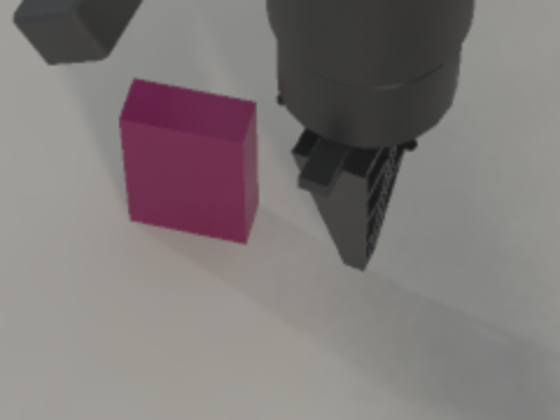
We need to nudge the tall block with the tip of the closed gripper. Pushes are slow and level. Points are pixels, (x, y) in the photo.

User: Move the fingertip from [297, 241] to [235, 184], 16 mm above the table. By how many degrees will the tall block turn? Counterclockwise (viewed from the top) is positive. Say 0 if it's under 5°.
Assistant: 11
